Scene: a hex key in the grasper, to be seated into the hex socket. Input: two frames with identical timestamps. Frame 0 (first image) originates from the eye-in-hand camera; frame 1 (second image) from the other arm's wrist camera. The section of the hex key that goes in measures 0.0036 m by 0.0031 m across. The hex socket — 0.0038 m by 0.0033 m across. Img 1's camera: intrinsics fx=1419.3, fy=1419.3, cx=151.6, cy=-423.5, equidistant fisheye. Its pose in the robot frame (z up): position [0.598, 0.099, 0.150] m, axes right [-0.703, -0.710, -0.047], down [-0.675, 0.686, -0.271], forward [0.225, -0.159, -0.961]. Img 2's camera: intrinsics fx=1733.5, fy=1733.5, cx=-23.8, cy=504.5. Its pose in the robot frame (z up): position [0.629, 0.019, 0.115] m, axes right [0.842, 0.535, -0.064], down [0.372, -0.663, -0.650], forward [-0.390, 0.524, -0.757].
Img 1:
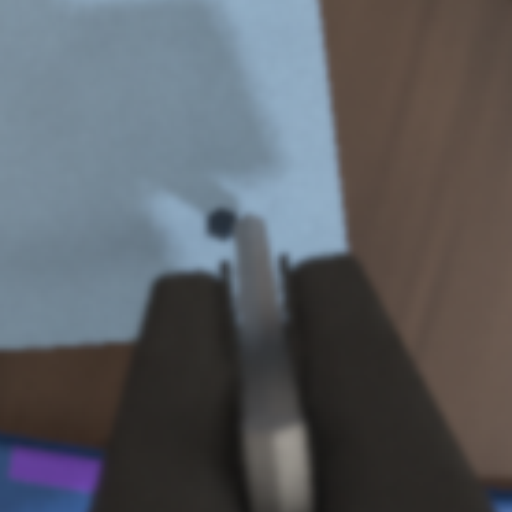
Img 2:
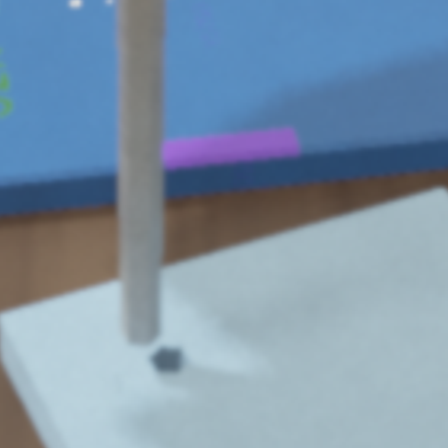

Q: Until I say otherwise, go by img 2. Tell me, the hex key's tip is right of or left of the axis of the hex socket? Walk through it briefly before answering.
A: Tip at (140,335), hex socket at (169,359)
Gap along the axis ≈ 3.9 mm
Pushed straight in, it lands at (140,367)
Its miss has a component of 28.5 px left
Scale that way ≈ 11.32 px/mm
Offset = 28.5 / 11.32 = 2.5 mm
=> Left

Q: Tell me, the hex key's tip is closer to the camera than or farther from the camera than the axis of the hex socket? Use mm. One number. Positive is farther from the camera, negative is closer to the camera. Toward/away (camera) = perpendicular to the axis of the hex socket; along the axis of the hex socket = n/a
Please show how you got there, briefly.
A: Tip at (140,335), hex socket at (169,359)
Gap along the axis ≈ 3.9 mm
Pushed straight in, it lands at (140,367)
Its miss has a component of 8.1 px closer to the camera
Scale that way ≈ 7.96 px/mm
Offset = 8.1 / 7.96 = 1.0 mm
=> -1.0

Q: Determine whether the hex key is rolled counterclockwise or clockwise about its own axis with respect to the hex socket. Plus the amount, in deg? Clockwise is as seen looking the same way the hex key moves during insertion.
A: 0 deg

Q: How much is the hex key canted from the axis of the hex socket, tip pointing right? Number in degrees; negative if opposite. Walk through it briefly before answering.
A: Tip at (140,335)
30 mm back along its center line: (141,39)
If it were straight, that would be at (143,41)
The difference has a component of 2.4 px left
At about 13.58 px/mm, that's 2.4 / 13.58 = 0.2 mm
Its rear end leans asin(0.2 / 30) = 0° that way
=> 0

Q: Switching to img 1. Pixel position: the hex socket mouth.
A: (222,224)

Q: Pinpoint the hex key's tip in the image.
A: (250,229)

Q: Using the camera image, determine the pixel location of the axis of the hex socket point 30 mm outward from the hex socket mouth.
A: (222,290)

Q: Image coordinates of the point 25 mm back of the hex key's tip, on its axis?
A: (256,287)

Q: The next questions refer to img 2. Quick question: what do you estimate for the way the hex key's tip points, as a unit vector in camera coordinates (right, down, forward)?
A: [0.07, 0.66, 0.75]

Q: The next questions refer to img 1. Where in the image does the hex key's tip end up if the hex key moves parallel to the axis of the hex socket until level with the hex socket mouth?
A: (249,222)

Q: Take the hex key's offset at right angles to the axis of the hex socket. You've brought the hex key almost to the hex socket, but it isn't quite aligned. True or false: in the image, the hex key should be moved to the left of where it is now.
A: True
